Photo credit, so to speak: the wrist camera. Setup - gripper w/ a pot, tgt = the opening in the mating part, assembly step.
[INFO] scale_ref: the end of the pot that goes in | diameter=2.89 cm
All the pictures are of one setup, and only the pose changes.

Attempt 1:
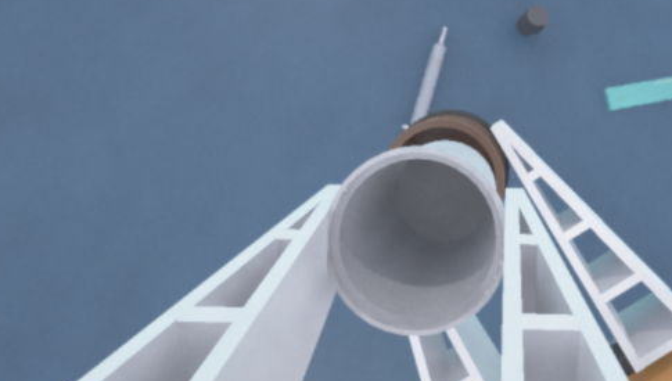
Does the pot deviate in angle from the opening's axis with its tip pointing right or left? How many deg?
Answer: 0 deg

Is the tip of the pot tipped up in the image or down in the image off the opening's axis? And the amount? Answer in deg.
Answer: 0 deg

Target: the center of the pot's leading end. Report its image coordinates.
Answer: [445, 192]

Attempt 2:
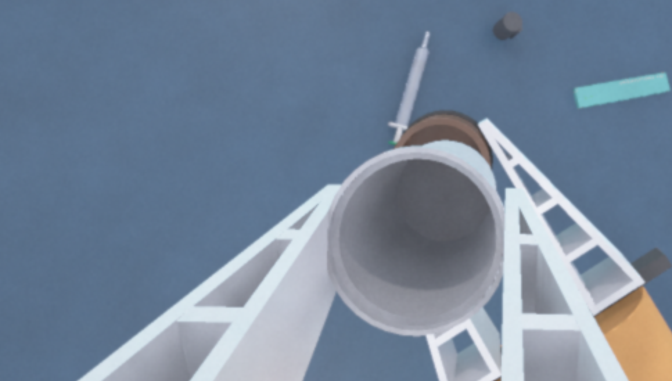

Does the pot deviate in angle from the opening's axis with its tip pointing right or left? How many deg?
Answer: 3 deg right

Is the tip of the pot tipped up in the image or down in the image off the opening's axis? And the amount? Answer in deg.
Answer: 0 deg

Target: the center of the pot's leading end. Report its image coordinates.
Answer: [445, 192]

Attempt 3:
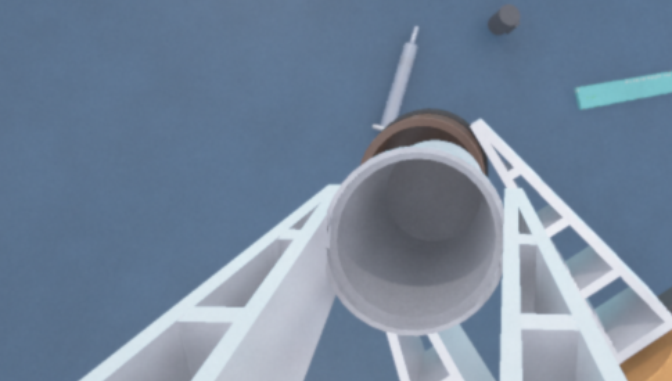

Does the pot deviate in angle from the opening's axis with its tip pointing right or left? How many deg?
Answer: 0 deg

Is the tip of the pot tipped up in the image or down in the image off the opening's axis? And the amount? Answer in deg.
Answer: 0 deg

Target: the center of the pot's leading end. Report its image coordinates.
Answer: [434, 192]

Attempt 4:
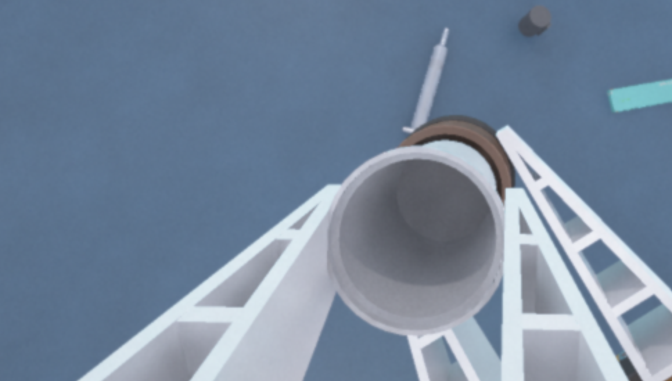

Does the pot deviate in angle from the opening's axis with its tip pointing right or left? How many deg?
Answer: 0 deg

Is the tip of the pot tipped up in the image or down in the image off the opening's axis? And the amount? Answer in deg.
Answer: 0 deg

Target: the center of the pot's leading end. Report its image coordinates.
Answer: [445, 192]

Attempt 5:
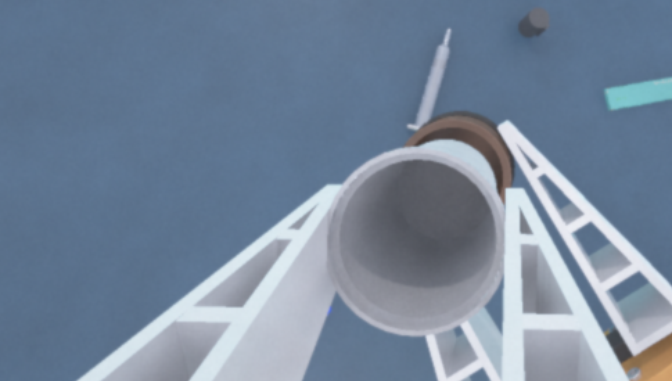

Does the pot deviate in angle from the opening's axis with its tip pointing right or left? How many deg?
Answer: 0 deg

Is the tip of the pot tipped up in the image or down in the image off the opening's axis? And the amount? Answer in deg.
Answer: 0 deg

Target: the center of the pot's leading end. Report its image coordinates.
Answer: [445, 190]

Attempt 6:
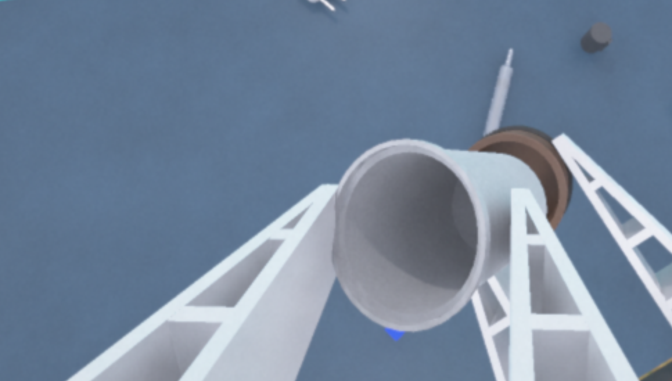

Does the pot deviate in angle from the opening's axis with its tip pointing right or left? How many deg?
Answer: 14 deg right

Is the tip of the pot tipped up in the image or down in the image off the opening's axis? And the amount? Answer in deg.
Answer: 4 deg down

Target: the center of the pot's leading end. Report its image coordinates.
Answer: [496, 206]

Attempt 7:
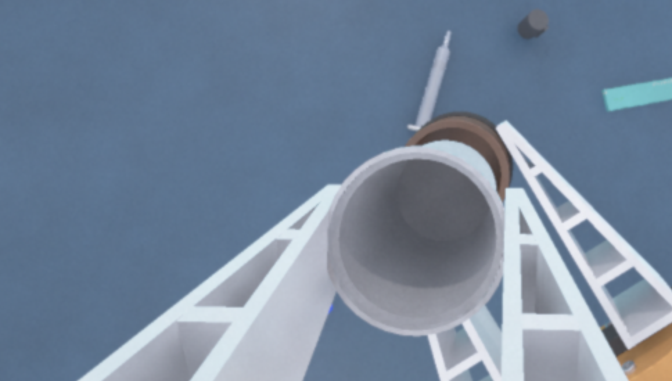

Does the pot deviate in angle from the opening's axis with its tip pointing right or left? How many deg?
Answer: 0 deg

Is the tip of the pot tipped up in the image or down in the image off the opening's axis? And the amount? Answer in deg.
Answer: 0 deg

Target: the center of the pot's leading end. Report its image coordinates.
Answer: [445, 192]

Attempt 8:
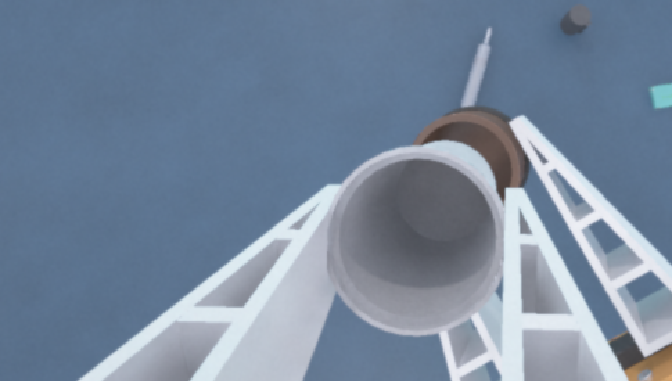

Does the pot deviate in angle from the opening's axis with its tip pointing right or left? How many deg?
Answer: 7 deg left

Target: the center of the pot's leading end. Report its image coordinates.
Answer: [445, 192]
